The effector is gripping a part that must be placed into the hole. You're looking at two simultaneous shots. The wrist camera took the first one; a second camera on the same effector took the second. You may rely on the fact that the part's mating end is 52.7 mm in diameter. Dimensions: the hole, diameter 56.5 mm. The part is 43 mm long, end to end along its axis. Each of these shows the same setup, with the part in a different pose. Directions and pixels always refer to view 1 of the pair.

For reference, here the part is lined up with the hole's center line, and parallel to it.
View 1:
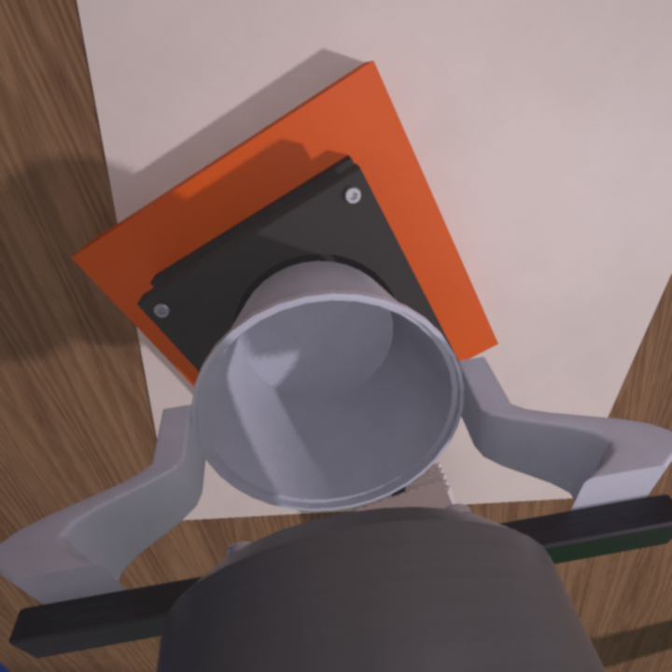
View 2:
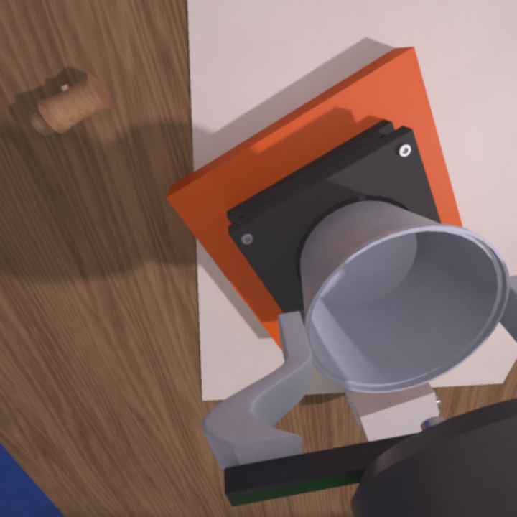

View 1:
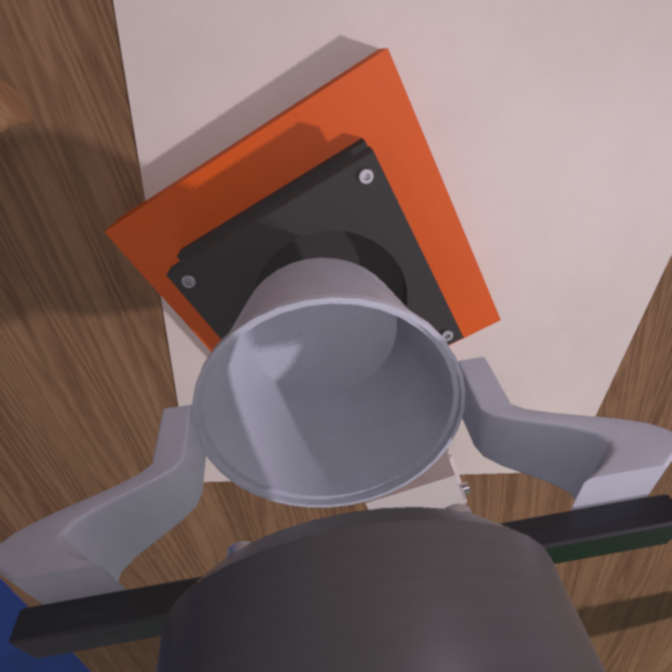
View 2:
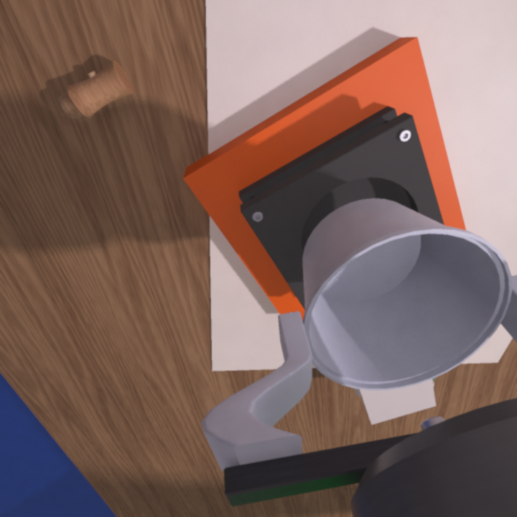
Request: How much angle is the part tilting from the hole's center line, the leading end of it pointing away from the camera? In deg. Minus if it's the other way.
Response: 0.0

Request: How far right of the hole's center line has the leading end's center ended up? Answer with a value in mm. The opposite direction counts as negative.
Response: -4.6

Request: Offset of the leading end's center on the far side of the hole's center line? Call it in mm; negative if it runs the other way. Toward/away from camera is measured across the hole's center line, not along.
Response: 0.4

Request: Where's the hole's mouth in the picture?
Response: (331, 305)

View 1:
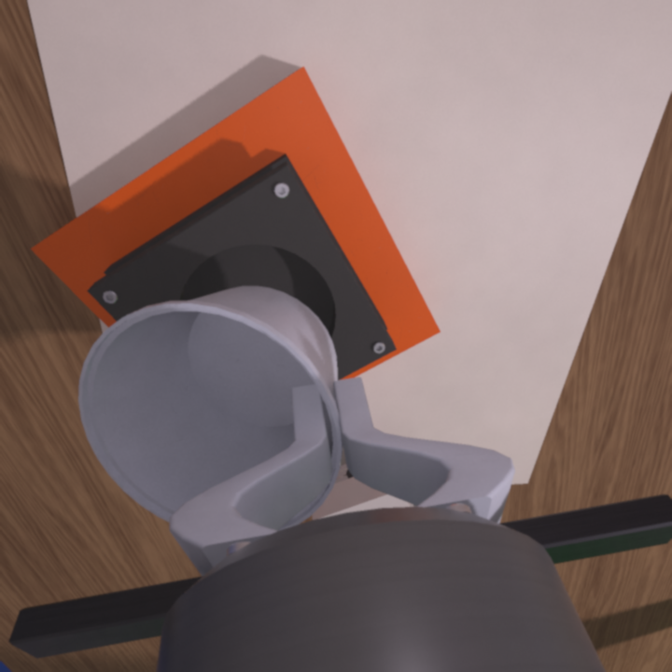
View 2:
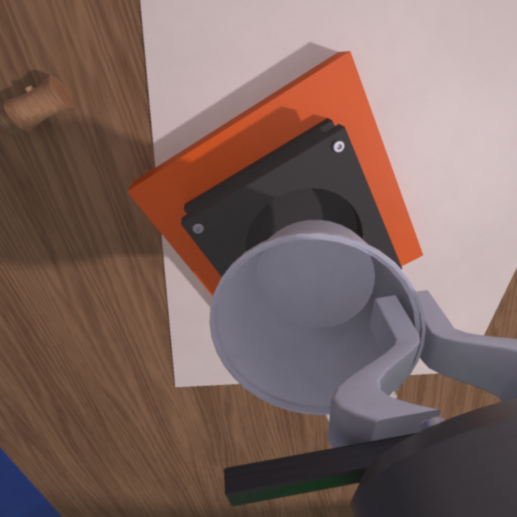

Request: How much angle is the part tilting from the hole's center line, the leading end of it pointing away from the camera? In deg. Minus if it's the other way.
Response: 5.0

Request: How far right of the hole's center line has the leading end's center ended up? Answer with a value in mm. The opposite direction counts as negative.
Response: 1.4

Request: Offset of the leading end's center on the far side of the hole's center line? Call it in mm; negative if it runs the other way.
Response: 6.4

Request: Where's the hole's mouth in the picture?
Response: (259, 319)

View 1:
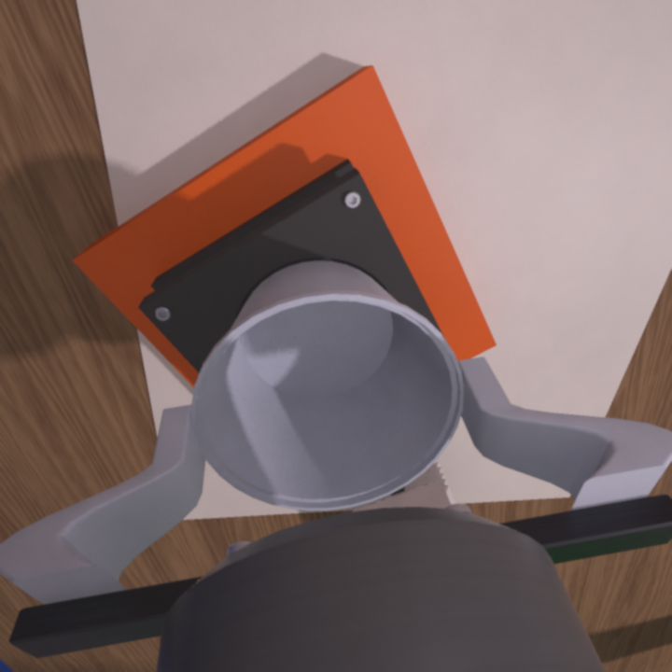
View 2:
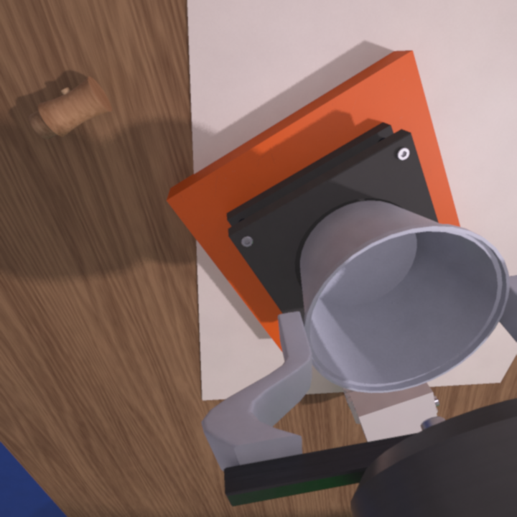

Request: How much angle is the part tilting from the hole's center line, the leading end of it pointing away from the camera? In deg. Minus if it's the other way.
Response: 0.1

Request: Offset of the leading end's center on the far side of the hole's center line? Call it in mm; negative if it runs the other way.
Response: -1.5

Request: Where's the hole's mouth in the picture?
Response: (318, 336)

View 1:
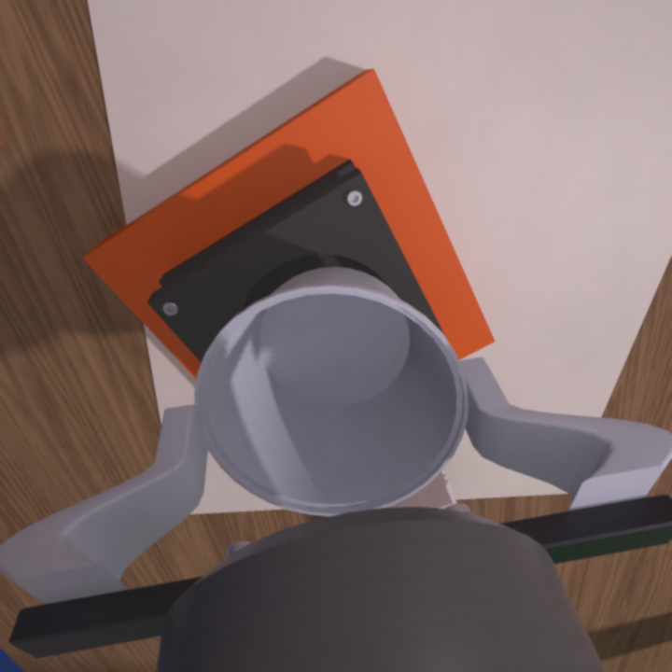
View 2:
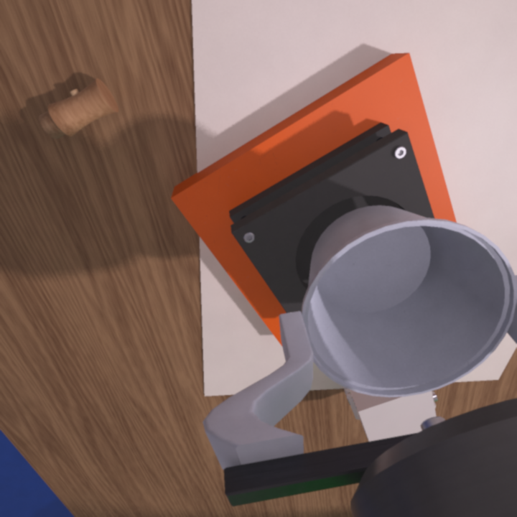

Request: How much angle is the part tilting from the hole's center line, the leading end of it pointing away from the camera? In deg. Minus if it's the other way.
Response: 5.8

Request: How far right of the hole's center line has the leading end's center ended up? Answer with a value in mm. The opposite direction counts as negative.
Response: 3.9

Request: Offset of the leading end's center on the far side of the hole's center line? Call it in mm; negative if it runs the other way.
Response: 1.3

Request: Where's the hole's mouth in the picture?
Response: (320, 331)

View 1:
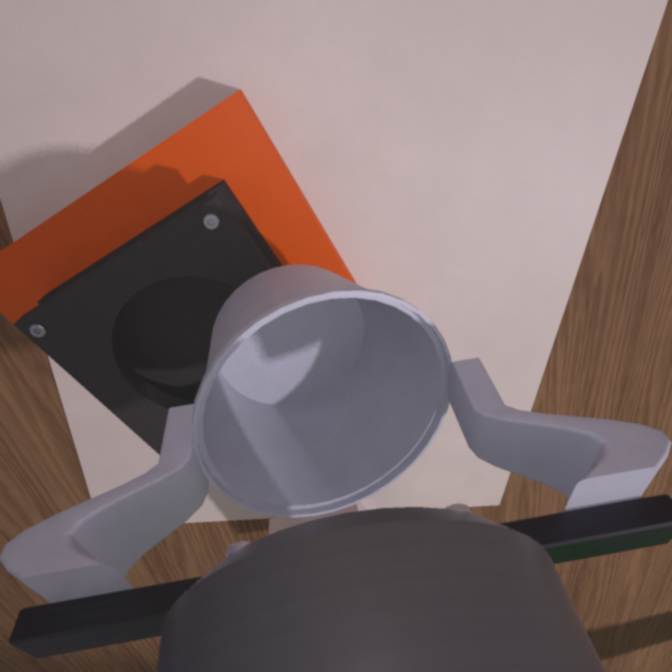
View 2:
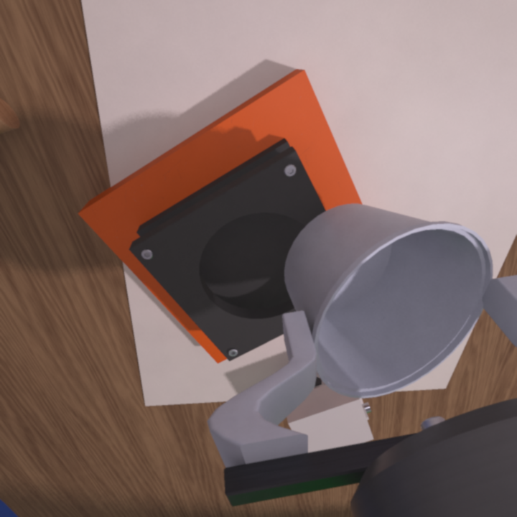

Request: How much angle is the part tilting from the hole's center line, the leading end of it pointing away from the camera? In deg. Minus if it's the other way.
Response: 3.7

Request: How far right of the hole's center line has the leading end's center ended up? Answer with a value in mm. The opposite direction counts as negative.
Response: 31.1

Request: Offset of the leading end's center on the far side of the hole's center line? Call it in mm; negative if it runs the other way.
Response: -13.9

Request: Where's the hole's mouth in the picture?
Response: (197, 351)
